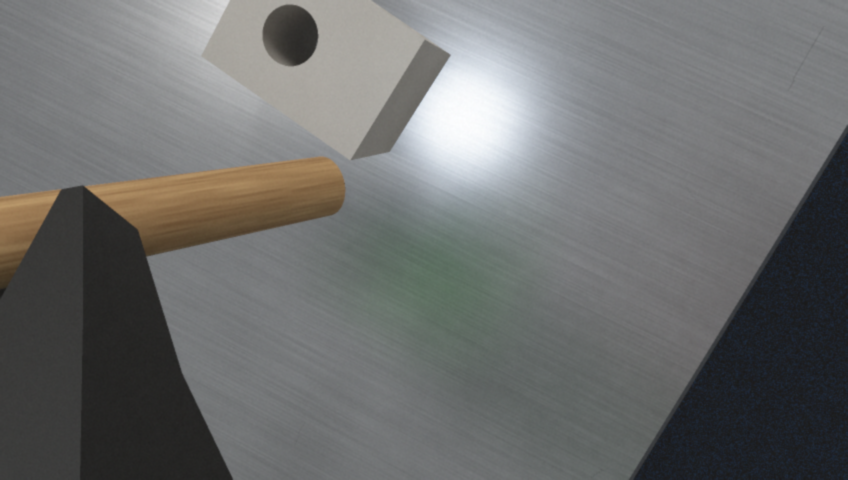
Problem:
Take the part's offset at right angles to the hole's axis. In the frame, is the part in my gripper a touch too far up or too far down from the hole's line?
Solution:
down

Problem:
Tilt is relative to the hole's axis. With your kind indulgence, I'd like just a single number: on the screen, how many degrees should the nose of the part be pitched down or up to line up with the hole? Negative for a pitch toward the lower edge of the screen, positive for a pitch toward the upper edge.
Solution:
-3°

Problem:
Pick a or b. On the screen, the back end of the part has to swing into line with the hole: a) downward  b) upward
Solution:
b

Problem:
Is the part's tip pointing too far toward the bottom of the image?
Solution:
No

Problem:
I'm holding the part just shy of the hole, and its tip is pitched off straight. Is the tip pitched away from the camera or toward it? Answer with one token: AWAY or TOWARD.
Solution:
TOWARD

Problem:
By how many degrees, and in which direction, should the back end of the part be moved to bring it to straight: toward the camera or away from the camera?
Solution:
27°, toward the camera

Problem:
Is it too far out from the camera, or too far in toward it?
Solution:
Too far in toward the camera, 17.0 mm.

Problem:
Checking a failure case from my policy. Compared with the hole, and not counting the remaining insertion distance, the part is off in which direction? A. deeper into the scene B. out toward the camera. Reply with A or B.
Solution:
B

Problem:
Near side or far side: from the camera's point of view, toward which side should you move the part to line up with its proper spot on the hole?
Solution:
Far side
